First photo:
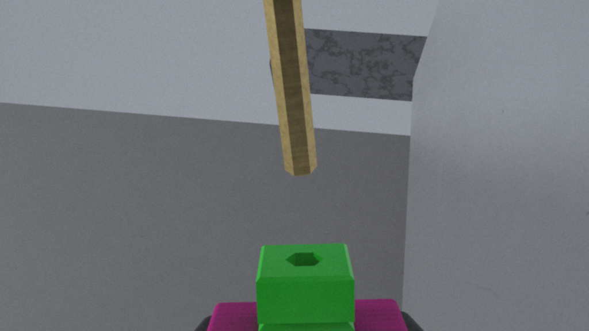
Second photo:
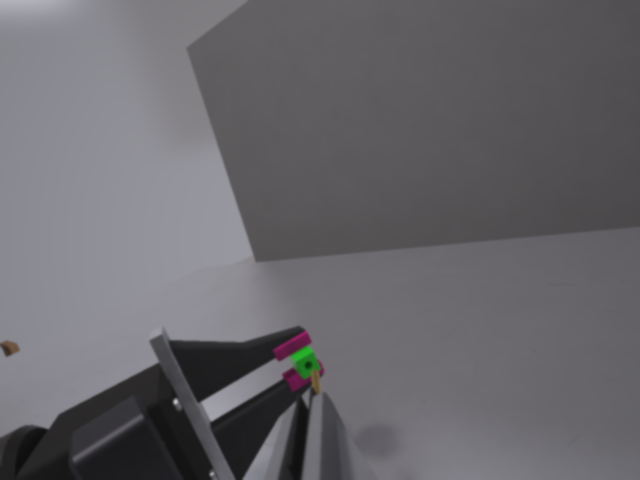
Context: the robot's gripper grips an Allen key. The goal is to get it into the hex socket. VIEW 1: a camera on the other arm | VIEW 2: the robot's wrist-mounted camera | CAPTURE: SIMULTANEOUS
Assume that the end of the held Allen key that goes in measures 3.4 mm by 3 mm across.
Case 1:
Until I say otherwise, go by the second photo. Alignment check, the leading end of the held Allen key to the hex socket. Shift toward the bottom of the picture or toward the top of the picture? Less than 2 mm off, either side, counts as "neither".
neither
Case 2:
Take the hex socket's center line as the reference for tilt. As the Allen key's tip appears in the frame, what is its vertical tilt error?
Tip tilted up
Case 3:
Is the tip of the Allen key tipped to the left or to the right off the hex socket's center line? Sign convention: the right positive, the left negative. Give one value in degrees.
16
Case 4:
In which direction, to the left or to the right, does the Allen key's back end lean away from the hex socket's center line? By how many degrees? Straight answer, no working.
16° left
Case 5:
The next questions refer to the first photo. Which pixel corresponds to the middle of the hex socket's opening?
(304, 259)
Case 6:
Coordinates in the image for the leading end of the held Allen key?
(301, 169)
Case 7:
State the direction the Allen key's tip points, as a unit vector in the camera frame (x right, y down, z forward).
[0.10, 0.87, 0.49]
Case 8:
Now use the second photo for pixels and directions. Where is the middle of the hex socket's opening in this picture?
(308, 365)
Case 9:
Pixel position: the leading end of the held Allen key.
(314, 372)
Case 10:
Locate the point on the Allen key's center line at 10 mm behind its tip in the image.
(315, 381)
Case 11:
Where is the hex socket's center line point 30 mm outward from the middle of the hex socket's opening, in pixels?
(331, 388)
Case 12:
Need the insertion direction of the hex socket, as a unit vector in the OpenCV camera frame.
[-0.33, 0.01, 0.94]
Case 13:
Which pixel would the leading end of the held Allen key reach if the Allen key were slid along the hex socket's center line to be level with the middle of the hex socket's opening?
(307, 365)
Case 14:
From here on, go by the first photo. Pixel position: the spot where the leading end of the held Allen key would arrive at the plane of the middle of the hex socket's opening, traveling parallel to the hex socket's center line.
(303, 260)
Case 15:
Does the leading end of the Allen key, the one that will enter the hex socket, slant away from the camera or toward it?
away
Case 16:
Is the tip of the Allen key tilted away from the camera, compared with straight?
Yes
